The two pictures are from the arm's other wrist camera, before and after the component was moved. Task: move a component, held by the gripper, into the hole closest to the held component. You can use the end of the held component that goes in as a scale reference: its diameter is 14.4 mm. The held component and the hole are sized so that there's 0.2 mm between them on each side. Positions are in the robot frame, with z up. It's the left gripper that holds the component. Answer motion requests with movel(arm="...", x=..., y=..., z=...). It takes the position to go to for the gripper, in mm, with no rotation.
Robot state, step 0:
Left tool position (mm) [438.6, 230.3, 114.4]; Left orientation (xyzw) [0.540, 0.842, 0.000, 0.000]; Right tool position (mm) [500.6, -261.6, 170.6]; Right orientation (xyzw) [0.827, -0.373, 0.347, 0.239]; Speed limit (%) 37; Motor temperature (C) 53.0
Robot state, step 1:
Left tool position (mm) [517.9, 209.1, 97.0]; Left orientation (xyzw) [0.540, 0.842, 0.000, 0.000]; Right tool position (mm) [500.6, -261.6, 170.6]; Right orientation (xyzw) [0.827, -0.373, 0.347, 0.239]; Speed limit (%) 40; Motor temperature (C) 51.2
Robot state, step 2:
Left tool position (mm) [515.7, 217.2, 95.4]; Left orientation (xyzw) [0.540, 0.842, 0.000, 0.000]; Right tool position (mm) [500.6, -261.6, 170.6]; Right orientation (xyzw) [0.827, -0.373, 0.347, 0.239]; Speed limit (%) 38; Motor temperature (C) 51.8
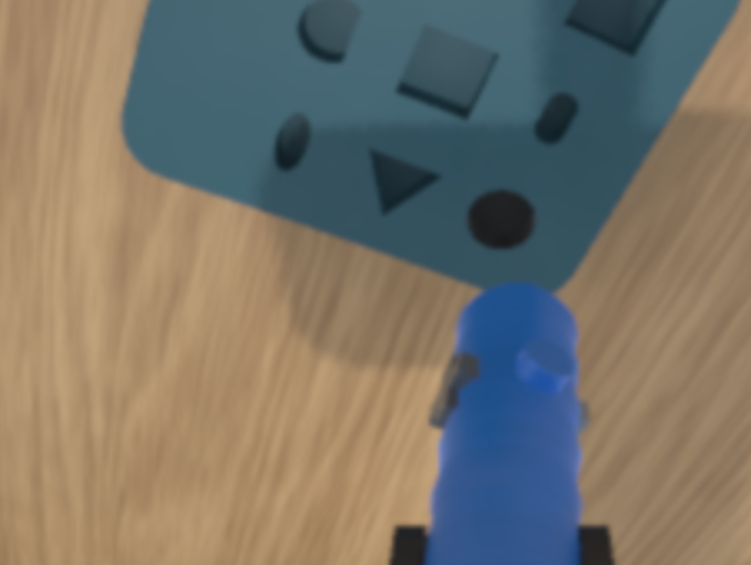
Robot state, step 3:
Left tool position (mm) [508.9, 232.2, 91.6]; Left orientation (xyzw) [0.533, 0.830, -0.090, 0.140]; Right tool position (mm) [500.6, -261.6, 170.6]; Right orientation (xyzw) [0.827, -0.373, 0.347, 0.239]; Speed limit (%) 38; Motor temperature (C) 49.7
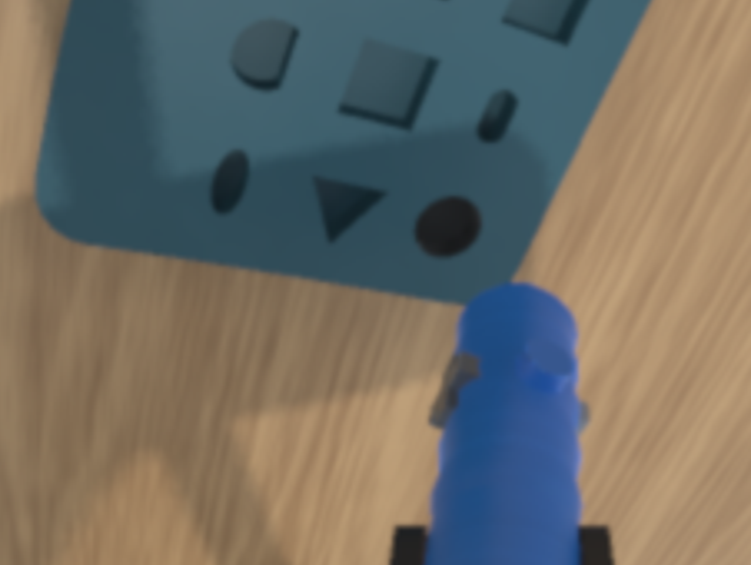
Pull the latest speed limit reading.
38%
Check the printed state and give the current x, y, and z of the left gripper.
[508.9, 232.2, 91.6]
